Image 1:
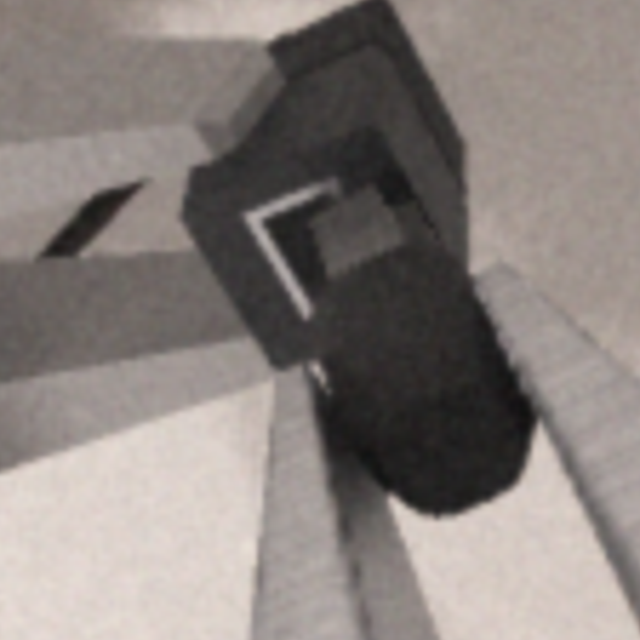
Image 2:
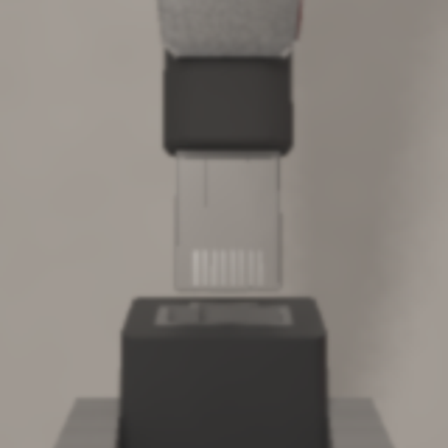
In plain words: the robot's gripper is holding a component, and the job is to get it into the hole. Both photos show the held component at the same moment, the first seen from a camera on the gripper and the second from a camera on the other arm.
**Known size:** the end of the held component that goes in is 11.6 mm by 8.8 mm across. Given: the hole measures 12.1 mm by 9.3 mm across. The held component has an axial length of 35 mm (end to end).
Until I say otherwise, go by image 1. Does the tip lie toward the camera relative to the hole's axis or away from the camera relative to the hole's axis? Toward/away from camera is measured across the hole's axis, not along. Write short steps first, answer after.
Image 1: tip at (369, 250), hole at (323, 255)
Image 2: tip at (228, 291), hole at (223, 315)
Let g be the gap along the axis, d the offset away from image 1's camera, and s the offset to the right in image 1
s ≈ 4.0 mm
In image 1 it looks -0.7 mm out along the axis: 0.52 g + 0.85 d - 0.02 s = -0.7
In image 2 it looks 2.5 mm out along the axis: 0.98 g - 0.1 d + 0.17 s = 2.5
Solving: g = 1.7 mm, d = -1.8 mm
So: Toward
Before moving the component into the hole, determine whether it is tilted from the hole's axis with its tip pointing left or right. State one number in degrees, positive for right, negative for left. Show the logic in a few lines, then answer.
Tip at (369, 250)
30 mm back along its center line: (437, 417)
If it were straight, that would be at (358, 450)
The difference has a component of 75.8 px right
At about 13.23 px/mm, that's 75.8 / 13.23 = 5.7 mm
Its tail end leans asin(5.7 / 30) = 11° that way, so its tip points left
So: -11
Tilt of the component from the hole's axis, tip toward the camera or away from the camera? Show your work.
Tip at (369, 250)
30 mm back along its center line: (437, 417)
If it were straight, that would be at (358, 450)
The difference has a component of 33.1 px toward the camera
At about 10.27 px/mm, that's 33.1 / 10.27 = 3.2 mm
Its tail end leans asin(3.2 / 30) = 6° that way, so its tip points away from the camera
So: Away
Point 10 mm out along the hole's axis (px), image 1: (318, 315)
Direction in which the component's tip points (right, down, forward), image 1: [0.03, -0.53, 0.84]
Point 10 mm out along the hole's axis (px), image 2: (223, 218)
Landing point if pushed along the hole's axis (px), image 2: (228, 306)
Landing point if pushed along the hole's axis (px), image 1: (370, 241)
